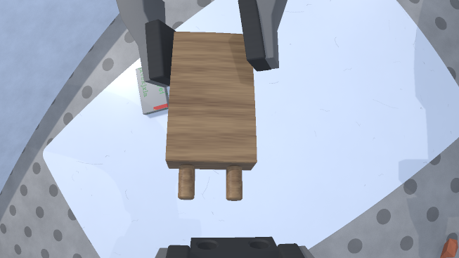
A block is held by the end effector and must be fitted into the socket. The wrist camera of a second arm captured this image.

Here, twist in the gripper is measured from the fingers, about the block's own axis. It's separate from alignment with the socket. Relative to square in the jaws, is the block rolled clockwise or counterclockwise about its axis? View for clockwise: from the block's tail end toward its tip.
Counterclockwise

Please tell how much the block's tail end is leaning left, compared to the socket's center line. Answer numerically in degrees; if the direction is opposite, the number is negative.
0.4

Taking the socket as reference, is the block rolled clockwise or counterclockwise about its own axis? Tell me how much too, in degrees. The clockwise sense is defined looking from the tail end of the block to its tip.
Counterclockwise, 1.2 deg

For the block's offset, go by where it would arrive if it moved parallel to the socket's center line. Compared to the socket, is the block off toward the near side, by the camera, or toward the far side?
Toward the far side, 15.3 mm.

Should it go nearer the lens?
Yes

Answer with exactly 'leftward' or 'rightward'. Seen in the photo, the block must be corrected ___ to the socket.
rightward

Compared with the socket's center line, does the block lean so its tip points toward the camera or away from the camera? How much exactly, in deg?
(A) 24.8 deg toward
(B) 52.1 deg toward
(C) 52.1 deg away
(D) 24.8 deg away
A

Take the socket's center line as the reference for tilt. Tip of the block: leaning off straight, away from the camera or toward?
Toward
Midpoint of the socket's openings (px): (233, 244)
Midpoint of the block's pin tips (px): (210, 199)
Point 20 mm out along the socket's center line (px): (235, 194)
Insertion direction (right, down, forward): [0.00, 0.98, 0.22]
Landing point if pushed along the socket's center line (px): (210, 228)
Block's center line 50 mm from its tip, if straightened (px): (210, 78)
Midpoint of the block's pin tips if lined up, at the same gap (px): (234, 211)
